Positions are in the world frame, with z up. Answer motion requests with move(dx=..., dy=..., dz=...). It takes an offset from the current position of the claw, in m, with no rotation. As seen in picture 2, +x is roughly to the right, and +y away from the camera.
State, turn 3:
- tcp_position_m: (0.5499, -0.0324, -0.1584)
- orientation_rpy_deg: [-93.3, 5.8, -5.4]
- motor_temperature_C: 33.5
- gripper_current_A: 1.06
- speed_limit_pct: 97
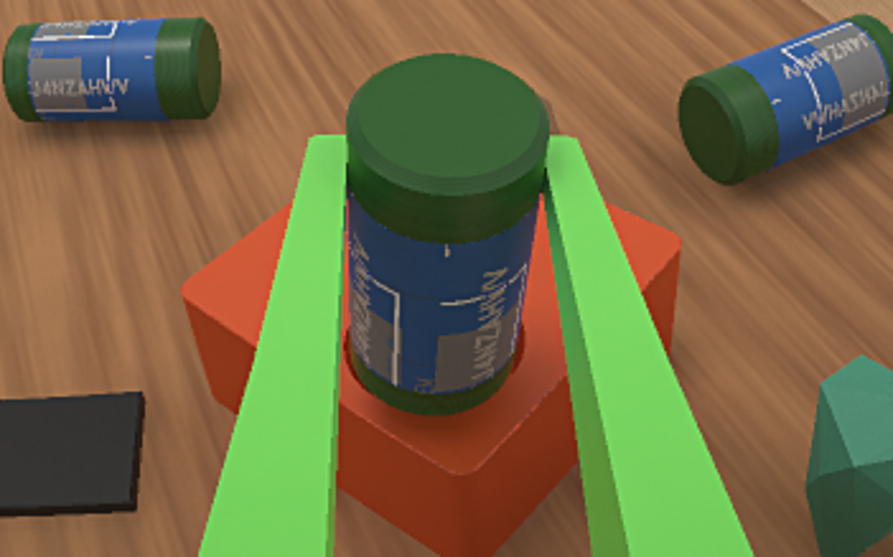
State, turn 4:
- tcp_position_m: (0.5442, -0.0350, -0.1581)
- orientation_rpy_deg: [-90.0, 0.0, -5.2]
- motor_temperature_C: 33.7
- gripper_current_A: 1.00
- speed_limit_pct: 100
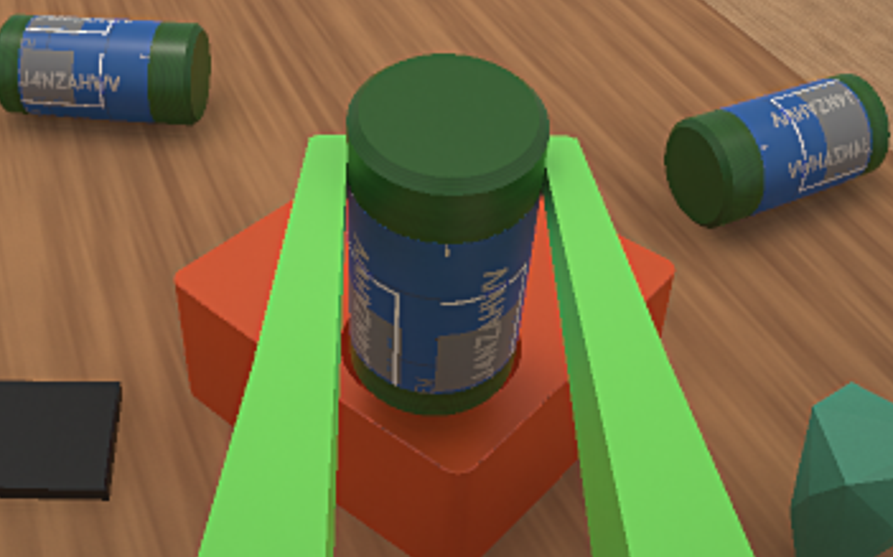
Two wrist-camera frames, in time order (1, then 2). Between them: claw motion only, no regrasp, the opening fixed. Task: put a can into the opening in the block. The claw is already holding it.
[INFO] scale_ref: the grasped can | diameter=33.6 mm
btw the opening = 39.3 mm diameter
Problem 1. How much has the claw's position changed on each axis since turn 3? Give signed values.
(-0.0057, -0.0026, 0.0003)
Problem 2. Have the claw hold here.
move(dx=0.0000, dy=0.0000, dz=0.0000)
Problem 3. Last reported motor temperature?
33.7 C
